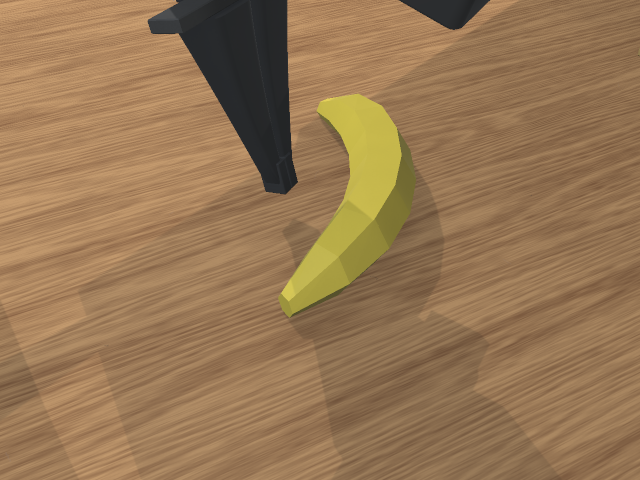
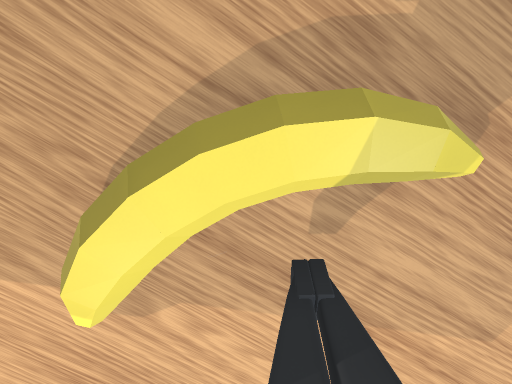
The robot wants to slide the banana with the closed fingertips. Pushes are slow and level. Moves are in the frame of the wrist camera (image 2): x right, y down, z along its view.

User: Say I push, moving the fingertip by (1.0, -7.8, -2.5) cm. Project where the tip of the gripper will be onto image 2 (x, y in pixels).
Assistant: (353, 43)

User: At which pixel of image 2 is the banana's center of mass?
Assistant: (229, 190)

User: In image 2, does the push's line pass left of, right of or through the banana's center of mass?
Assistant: Right of it

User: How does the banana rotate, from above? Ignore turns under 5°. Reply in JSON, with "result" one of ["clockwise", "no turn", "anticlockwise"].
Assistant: {"result": "anticlockwise"}
